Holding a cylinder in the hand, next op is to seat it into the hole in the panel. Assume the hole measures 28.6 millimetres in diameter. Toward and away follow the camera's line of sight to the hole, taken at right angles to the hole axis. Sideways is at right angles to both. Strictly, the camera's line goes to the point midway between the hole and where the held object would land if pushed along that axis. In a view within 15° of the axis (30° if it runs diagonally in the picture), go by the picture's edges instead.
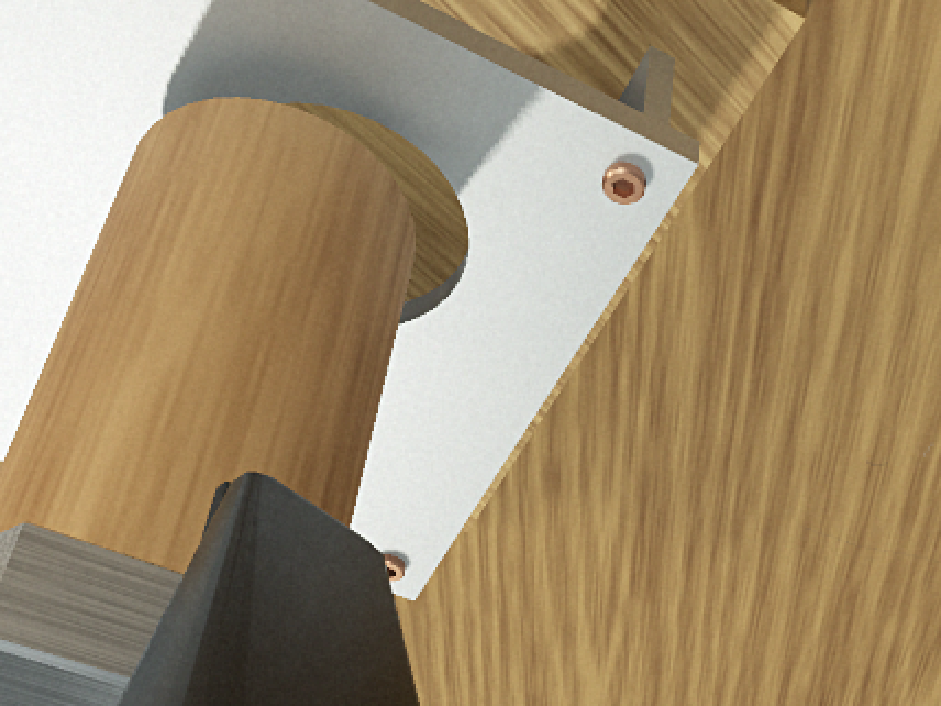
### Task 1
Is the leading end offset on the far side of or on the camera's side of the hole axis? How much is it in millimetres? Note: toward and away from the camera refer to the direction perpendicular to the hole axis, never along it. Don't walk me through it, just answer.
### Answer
camera's side, 2 mm

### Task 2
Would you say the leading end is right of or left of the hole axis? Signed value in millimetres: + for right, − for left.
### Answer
-5
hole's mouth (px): (329, 223)
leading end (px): (274, 219)
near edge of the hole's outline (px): (363, 116)
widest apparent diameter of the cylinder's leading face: 300 px
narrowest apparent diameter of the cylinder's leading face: 208 px
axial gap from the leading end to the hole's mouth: 5 mm
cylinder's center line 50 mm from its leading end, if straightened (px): (150, 613)
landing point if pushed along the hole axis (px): (283, 189)
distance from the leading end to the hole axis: 6 mm
